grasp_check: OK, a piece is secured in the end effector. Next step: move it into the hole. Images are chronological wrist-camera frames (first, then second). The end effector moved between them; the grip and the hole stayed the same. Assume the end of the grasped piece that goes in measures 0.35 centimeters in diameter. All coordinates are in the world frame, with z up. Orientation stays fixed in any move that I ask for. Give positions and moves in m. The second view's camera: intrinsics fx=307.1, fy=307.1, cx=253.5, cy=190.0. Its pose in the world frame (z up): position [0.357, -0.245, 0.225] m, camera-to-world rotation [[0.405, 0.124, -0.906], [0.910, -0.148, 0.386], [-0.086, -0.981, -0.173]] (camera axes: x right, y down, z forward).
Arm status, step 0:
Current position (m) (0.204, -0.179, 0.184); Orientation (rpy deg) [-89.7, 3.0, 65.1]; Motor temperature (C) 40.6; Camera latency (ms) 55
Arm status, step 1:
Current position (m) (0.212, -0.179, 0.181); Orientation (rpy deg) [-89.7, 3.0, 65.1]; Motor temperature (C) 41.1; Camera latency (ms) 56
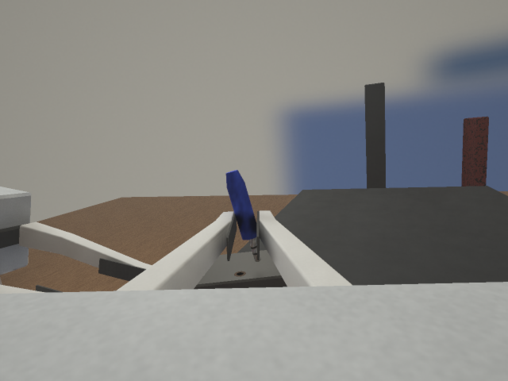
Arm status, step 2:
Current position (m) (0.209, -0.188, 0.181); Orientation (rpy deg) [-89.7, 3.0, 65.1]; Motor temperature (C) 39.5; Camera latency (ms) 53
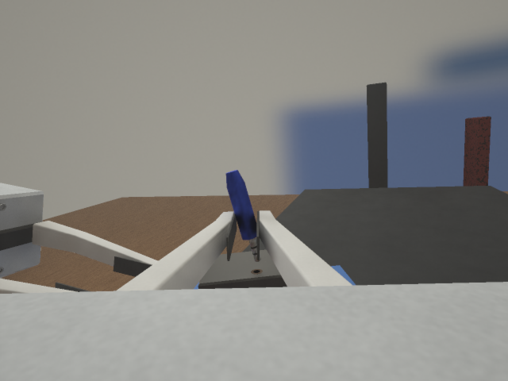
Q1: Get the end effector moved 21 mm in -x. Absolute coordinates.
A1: (0.188, -0.188, 0.181)
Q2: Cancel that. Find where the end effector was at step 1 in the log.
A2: (0.212, -0.179, 0.181)
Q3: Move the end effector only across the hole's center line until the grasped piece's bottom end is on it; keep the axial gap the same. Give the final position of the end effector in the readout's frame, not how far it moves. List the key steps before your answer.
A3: Now at (0.209, -0.188, 0.181)
Move by (0.001, -0.002, 0.000)
x: 0.209 + 0.001 = 0.210
y: -0.188 - 0.002 = -0.190
z: 0.181 + 0.000 = 0.181
So: (0.210, -0.190, 0.181)
